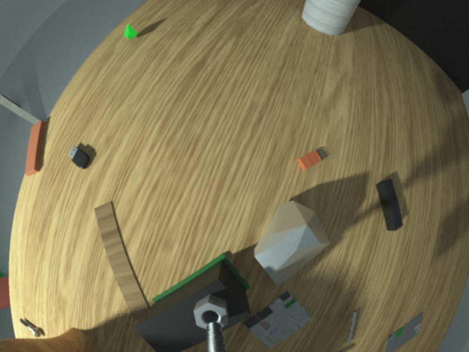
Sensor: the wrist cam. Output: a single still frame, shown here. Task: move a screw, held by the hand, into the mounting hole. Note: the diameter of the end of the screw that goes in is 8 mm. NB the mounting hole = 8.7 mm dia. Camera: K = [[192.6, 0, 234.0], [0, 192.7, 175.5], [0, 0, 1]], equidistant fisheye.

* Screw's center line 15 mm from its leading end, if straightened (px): (211, 343)
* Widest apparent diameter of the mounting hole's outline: 17 px
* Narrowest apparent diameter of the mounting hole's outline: 13 px
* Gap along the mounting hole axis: 3.2 mm
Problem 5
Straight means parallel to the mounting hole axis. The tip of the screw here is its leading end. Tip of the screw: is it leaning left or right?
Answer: Left.
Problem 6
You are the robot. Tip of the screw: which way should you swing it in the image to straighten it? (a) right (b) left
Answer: a
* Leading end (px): (214, 327)
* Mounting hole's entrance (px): (210, 317)
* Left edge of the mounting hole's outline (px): (202, 316)
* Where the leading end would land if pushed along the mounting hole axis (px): (214, 324)
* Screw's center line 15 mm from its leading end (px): (215, 343)
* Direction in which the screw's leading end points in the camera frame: [-0.13, 0.20, 0.97]
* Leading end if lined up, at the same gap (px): (210, 320)
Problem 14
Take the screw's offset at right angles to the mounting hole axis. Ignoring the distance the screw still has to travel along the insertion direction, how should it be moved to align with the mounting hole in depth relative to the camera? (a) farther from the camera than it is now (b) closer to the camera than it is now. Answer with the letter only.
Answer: b
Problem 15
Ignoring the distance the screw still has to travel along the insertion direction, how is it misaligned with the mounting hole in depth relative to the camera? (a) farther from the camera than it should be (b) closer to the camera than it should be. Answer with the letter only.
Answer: a
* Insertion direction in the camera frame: [-0.02, 0.21, 0.98]
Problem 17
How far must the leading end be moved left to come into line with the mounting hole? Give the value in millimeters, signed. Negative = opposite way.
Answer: +2.6
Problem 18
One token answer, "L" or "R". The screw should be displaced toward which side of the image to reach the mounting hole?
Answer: L
